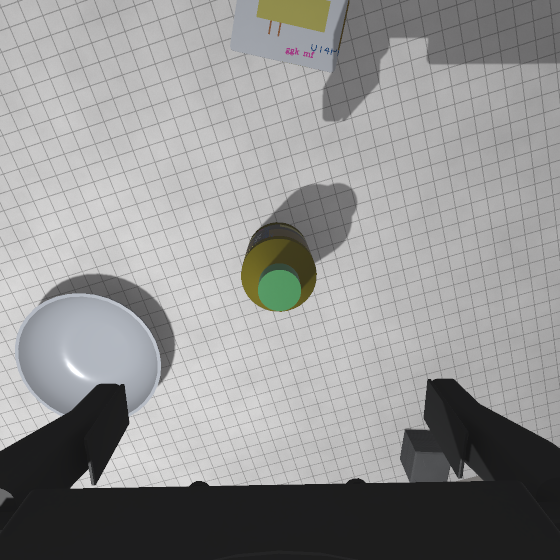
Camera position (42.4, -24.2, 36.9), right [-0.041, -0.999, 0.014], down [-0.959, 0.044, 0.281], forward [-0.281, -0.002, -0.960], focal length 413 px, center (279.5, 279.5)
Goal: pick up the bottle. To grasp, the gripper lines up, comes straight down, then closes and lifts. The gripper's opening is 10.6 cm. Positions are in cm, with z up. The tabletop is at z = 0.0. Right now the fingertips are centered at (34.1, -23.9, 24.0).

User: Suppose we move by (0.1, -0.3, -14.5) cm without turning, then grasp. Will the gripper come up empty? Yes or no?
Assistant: No

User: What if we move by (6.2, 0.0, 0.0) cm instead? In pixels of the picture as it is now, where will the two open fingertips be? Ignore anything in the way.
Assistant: (98, 231) and (436, 227)

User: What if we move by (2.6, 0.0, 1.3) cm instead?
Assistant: (100, 352) and (444, 347)
